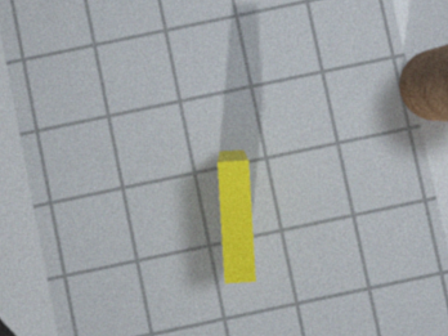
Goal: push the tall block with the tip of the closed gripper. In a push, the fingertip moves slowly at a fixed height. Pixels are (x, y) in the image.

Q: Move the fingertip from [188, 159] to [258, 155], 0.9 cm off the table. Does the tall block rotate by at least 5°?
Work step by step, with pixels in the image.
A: In the image, it goes mostly right.
The center of mass is at [235, 208]. Projected to the push's height, it's at [234, 200].
The push's line passes above the center of mass.
Pushing right, above the center of mass, turns it clockwise.
Answer: Yes
